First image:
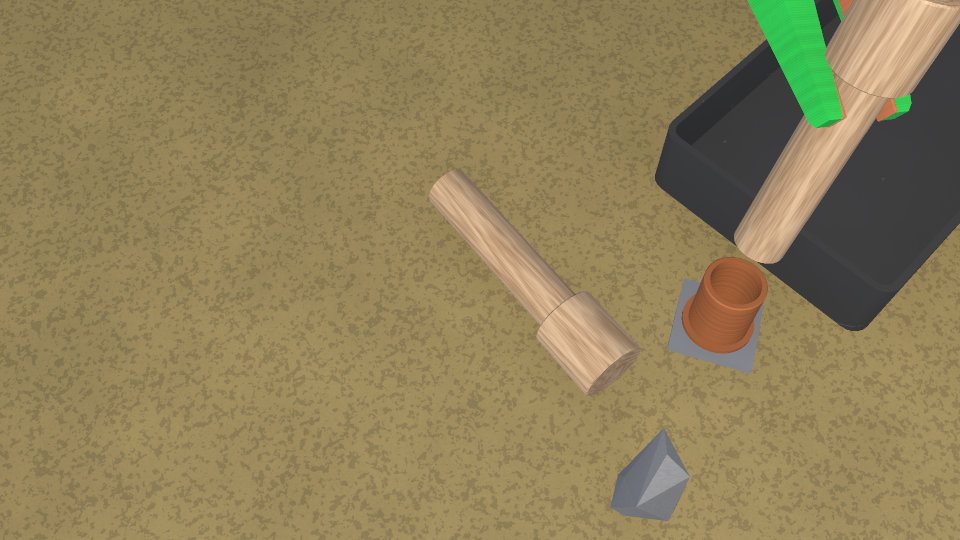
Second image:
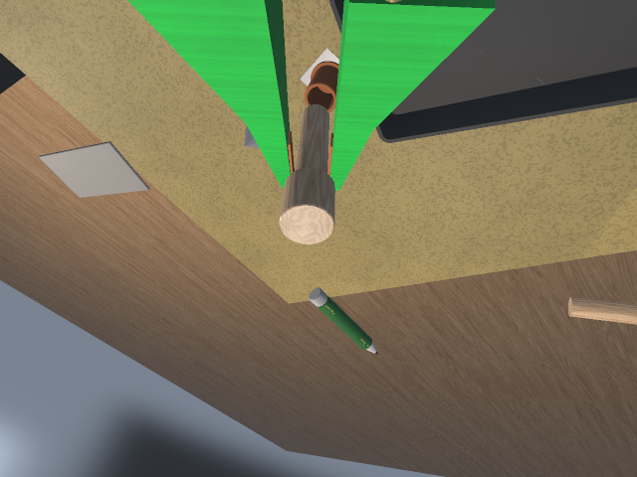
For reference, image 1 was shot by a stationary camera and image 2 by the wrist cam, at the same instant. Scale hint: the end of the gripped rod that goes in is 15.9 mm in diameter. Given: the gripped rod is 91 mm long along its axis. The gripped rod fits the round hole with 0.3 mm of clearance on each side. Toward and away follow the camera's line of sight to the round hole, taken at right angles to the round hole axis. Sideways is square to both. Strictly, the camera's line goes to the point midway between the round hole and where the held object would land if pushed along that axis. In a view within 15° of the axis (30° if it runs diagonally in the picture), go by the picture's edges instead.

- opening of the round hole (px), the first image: (736, 282)
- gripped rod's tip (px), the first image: (759, 243)
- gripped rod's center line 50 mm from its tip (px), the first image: (839, 116)
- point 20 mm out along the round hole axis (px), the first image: (753, 246)
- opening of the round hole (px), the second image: (320, 99)
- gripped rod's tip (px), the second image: (315, 117)
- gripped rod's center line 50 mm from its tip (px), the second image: (311, 168)
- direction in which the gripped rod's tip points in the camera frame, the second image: [0.05, -0.69, 0.72]
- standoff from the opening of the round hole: 20 mm
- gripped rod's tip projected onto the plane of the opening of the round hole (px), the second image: (323, 99)
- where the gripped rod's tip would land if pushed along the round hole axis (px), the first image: (741, 280)

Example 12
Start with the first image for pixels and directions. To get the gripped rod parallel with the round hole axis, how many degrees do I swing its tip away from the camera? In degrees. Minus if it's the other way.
11

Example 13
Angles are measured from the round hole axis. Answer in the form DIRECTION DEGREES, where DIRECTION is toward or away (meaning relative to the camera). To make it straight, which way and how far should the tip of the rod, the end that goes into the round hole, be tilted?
away 11

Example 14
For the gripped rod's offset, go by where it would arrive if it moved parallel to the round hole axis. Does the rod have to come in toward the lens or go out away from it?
in

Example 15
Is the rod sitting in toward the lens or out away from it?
out

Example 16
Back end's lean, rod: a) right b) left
a

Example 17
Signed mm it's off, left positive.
-1 mm

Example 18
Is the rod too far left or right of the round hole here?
right

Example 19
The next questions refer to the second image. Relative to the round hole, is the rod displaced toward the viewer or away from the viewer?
Toward the viewer
